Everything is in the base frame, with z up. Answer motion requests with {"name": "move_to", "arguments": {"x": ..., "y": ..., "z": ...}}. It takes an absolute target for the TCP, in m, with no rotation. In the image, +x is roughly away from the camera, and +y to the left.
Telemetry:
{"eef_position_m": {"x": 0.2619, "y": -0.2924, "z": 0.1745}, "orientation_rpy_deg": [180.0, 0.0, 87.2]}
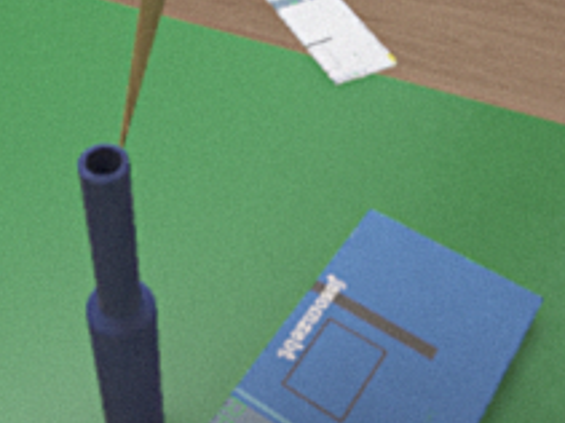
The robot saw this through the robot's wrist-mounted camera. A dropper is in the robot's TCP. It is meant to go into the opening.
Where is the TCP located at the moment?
{"x": 0.2619, "y": -0.2924, "z": 0.1745}
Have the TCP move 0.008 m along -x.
{"name": "move_to", "arguments": {"x": 0.2539, "y": -0.2924, "z": 0.1745}}
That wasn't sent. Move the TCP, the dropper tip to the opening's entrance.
{"name": "move_to", "arguments": {"x": 0.2608, "y": -0.2888, "z": 0.1714}}
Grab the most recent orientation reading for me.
[180.0, 0.0, 87.2]
